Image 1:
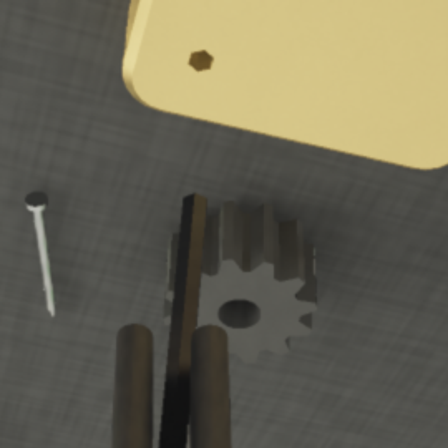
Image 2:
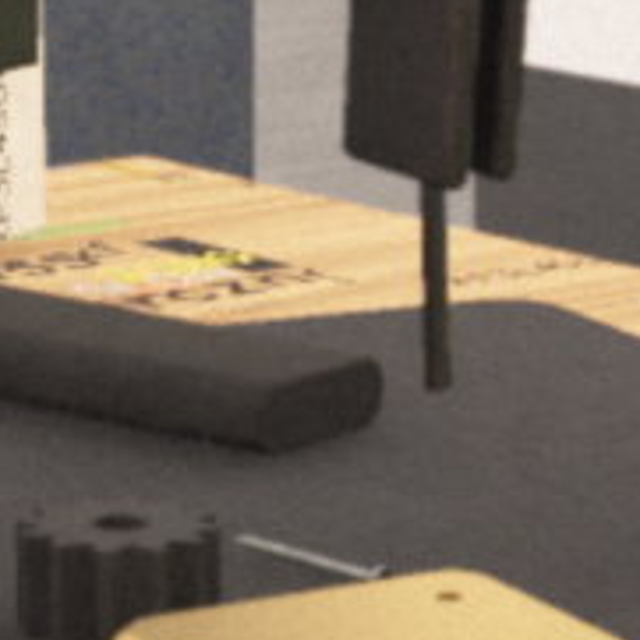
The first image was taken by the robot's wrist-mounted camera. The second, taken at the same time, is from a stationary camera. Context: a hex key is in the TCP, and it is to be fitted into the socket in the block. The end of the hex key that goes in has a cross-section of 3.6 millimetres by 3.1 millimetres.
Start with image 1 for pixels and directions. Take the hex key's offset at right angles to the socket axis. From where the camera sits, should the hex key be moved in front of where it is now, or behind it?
in front

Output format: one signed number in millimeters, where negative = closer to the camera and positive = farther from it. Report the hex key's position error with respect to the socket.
2.7

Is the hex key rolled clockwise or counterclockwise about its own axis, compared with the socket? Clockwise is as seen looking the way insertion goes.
counterclockwise

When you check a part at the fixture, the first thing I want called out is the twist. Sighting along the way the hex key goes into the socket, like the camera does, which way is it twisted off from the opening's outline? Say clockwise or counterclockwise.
counterclockwise

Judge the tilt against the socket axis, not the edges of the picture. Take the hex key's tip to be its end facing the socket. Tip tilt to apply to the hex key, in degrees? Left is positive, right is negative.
+2°

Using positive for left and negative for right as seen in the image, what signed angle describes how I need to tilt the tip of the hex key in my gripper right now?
2°

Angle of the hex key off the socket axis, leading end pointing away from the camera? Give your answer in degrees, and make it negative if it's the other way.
-6

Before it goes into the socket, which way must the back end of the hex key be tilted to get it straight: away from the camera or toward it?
The back end must be tilted 6° toward the camera.
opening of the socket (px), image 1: (201, 60)
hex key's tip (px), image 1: (195, 200)
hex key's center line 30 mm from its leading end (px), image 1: (177, 393)
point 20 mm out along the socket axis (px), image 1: (197, 153)
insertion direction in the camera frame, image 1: [0.04, -0.78, 0.62]
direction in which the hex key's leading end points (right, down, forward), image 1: [0.08, -0.84, 0.54]
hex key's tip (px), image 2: (438, 390)
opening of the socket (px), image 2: (449, 596)
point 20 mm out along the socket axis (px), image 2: (452, 443)
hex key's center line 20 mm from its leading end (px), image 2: (434, 227)
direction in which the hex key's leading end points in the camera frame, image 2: [0.00, 0.97, 0.26]
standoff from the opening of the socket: 26.2 mm
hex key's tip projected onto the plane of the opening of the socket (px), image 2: (433, 592)
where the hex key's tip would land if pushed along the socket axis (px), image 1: (200, 76)

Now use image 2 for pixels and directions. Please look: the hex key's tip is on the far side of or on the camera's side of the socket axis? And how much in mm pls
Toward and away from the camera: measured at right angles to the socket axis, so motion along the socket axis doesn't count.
far side, 1.8 mm

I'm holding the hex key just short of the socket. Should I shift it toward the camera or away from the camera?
I should shift it toward the camera.
